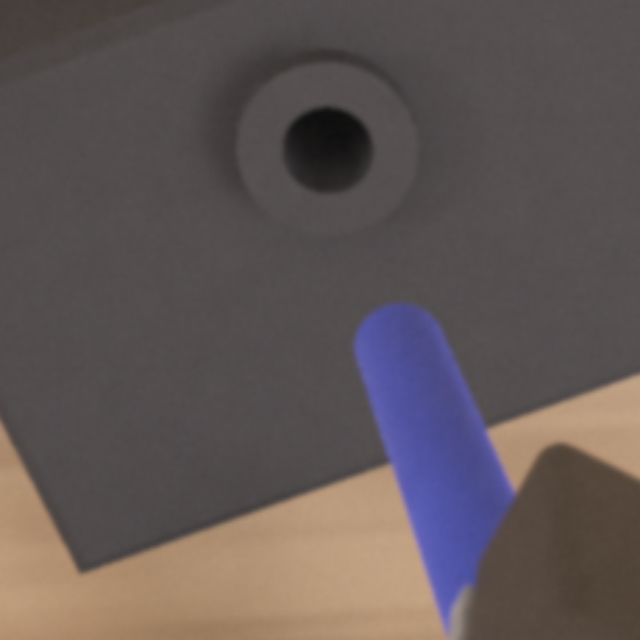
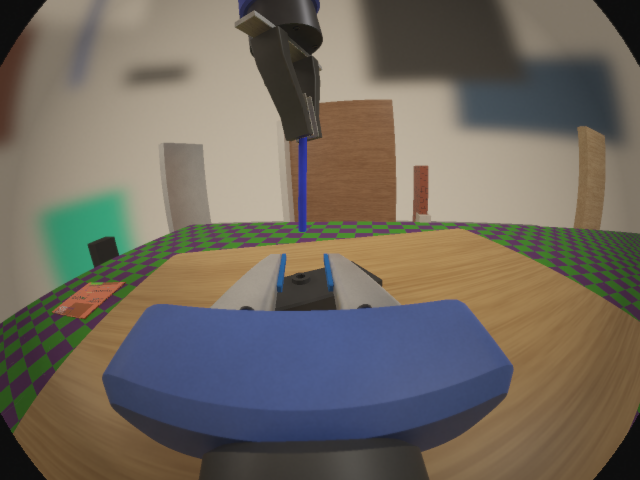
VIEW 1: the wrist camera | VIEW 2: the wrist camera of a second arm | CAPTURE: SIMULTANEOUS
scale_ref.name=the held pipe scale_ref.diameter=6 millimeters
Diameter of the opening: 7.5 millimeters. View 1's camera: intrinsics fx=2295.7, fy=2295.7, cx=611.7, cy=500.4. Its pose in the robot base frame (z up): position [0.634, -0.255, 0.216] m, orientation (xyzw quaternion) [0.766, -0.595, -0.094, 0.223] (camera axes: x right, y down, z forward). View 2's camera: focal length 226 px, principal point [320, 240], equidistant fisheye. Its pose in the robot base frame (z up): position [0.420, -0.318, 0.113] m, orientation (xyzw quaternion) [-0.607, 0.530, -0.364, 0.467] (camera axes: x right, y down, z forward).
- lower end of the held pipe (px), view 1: [399, 345]
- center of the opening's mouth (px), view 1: [327, 150]
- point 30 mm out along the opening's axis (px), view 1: [333, 286]
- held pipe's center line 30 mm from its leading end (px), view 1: [456, 493]
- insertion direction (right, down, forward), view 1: [-0.12, -0.45, 0.88]
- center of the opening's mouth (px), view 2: [300, 276]
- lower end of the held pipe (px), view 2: [302, 231]
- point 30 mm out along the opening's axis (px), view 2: [297, 240]
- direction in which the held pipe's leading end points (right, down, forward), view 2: [-0.01, 0.98, 0.18]
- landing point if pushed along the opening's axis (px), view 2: [306, 276]
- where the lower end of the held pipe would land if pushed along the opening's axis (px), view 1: [381, 168]
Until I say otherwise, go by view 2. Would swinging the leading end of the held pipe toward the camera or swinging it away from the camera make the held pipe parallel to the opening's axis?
away
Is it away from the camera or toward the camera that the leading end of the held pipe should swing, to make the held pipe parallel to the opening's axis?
away
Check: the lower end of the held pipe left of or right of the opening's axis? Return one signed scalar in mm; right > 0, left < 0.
4.3
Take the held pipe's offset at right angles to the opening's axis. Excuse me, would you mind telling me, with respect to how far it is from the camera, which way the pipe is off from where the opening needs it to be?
Too near the camera
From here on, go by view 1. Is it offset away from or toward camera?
Away
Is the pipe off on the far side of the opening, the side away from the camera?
Yes
